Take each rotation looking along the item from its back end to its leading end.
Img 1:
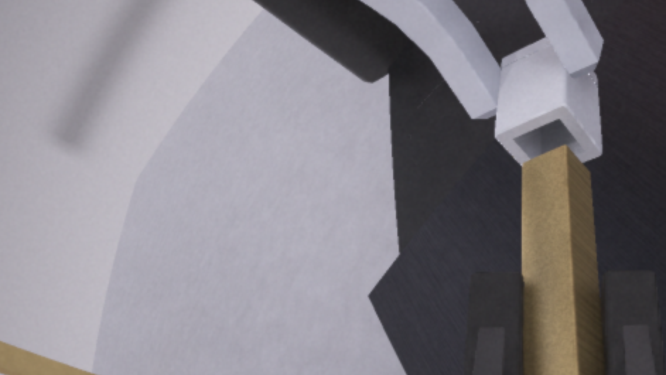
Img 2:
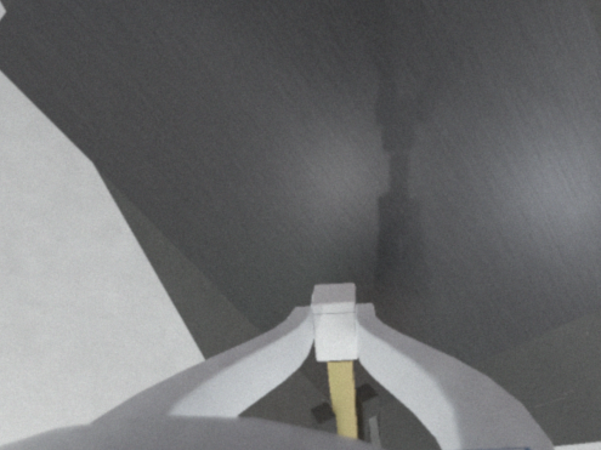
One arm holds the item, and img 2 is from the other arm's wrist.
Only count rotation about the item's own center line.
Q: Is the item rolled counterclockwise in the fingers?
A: Yes
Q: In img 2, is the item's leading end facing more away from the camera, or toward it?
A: Toward
